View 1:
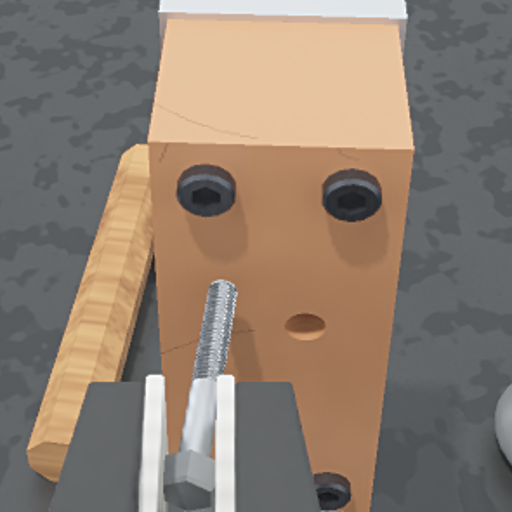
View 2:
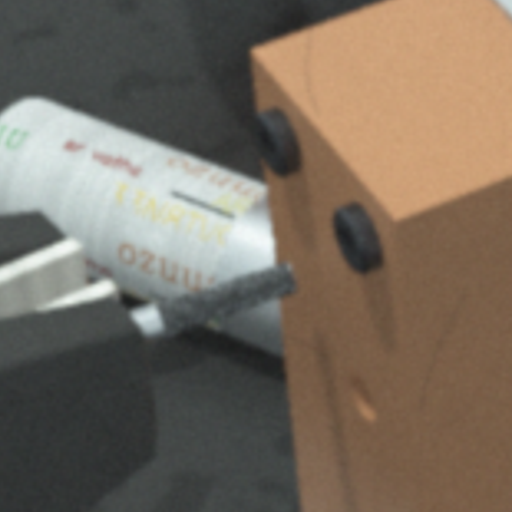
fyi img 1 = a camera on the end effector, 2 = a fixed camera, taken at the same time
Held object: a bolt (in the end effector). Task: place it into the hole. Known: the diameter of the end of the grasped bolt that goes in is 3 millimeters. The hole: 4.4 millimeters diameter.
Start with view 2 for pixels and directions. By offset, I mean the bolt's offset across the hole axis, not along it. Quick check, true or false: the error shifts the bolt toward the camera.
False
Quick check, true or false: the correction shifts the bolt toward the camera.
True
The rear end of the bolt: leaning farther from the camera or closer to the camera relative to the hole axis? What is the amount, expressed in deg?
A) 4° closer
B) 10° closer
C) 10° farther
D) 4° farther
D
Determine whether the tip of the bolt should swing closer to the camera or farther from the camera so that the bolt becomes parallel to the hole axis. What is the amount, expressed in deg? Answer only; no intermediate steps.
Farther, 4°
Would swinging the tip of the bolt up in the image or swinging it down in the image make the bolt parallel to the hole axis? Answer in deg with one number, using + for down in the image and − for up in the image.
-3
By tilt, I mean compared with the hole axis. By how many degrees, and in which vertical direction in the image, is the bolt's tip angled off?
3° down
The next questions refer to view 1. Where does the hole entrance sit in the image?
(305, 327)
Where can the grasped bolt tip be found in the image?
(223, 288)
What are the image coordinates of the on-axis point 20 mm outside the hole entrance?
(307, 504)
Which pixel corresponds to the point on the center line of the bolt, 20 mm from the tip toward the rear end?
(192, 468)
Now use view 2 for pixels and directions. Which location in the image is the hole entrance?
(362, 396)
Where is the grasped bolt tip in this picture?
(291, 277)
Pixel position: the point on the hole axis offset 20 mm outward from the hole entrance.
(142, 487)
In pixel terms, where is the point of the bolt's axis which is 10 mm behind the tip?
(178, 314)
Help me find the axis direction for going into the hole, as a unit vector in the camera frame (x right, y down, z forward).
[0.86, -0.35, 0.36]
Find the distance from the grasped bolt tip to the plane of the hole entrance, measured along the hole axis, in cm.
0.16 cm
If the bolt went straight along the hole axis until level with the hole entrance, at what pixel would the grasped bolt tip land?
(307, 270)
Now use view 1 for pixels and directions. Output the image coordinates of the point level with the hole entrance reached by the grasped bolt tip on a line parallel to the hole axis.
(224, 277)
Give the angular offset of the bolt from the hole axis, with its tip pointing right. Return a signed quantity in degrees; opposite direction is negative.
5
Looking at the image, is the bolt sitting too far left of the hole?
Yes
